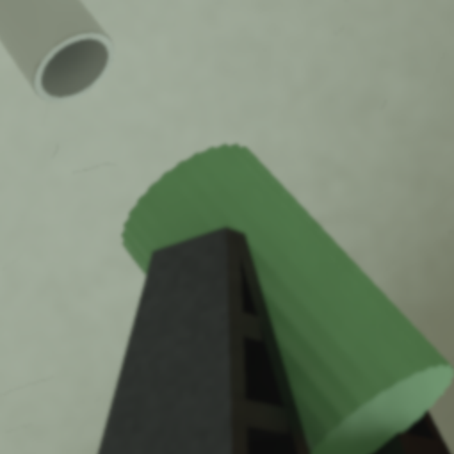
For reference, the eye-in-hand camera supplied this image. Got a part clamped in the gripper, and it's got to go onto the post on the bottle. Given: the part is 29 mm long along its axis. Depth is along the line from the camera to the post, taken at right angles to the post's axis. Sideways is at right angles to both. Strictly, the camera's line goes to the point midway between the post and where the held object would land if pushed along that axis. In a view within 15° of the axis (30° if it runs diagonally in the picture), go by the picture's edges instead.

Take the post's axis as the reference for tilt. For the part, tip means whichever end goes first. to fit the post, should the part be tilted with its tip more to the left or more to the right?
right
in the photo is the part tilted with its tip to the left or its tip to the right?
left
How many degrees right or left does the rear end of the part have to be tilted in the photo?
3° left.
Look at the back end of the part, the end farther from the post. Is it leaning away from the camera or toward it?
Away
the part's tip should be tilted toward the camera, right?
no
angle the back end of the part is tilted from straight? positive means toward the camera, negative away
-4°
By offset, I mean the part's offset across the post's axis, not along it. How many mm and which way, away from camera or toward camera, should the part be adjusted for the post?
3.0 mm toward the camera.
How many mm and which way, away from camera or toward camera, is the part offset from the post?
3.0 mm away from the camera.
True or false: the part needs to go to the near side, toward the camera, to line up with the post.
True
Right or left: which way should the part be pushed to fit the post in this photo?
It should be pushed to the left.
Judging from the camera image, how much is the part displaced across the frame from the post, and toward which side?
1.3 mm toward the right
